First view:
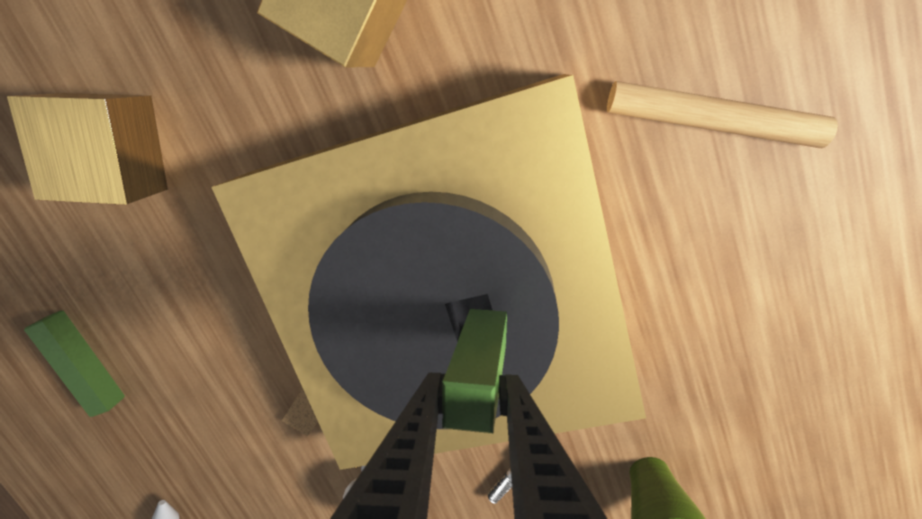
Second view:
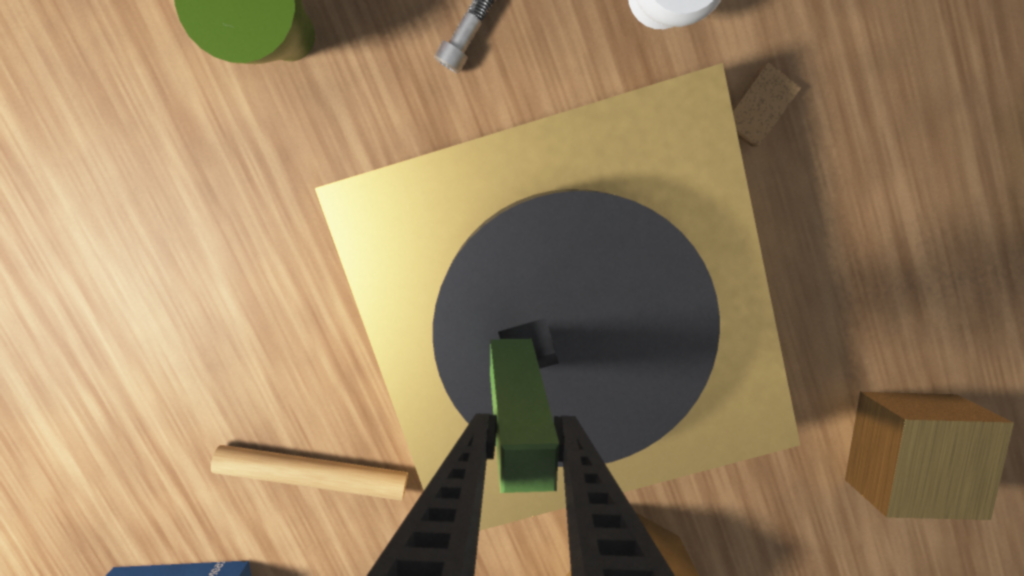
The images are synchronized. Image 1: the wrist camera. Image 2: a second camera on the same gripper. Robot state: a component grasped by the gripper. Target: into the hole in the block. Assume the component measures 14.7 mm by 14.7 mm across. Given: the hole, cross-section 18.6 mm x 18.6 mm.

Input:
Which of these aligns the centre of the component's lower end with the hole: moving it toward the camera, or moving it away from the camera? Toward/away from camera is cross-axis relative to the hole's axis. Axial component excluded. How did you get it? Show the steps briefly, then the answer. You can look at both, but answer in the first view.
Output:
The first view: tip at (488, 326), hole at (472, 318)
The second view: tip at (510, 356), hole at (528, 347)
Let g be the gap along the axis, d the offset away from the first view's camera, and s the offset to the right in the first view
s ≈ 6.9 mm
In the first view it looks 2.3 mm out along the axis: 0.46 g + 0.89 d - 0.03 s = 2.3
In the second view it looks 2.0 mm out along the axis: 0.32 g - 0.91 d - 0.25 s = 2.0
Solving: g = 8.0 mm, d = -1.3 mm
=> Away
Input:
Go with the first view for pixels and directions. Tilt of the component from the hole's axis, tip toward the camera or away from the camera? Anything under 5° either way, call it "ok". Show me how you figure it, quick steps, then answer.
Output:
Tip at (488, 326)
50 mm back along its center line: (473, 384)
If it were straight, that would be at (481, 403)
The difference has a component of 16.6 px toward the camera
At about 2.72 px/mm, that's 16.6 / 2.72 = 6.1 mm
Its tail end leans asin(6.1 / 50) = 7° that way, so its tip points away from the camera
=> Away
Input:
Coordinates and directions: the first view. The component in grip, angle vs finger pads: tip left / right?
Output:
Right
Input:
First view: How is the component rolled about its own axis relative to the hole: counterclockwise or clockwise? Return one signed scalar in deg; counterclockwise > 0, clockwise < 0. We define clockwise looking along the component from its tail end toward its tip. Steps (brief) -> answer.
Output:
Across its tip, its midline runs from (472, 325) to (504, 327)
Matched to the hole, that would run from (472, 330) to (503, 323)
So it's rolled about 17° clockwise
=> -17
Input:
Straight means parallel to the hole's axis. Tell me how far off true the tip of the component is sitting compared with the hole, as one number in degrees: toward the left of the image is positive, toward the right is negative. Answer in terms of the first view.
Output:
-4°
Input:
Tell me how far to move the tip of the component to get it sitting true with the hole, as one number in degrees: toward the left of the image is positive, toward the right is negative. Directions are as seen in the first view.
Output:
4°
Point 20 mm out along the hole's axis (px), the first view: (468, 342)
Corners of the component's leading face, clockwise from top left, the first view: (472, 310), (504, 312), (503, 342), (471, 340)
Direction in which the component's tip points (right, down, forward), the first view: [0.16, -0.22, 0.96]
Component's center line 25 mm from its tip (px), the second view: (516, 391)
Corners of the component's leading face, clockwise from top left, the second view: (492, 340), (528, 340), (527, 372), (492, 372)
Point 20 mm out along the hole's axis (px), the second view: (531, 365)
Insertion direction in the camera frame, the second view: [0.00, -0.21, 0.98]
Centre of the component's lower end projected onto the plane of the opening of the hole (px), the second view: (509, 349)
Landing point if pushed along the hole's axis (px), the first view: (488, 317)
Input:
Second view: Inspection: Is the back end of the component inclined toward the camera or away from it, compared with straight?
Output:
The back end is inclined 8° away from the camera.
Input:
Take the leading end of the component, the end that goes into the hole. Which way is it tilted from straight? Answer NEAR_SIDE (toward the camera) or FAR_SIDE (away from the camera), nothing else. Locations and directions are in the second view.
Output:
NEAR_SIDE
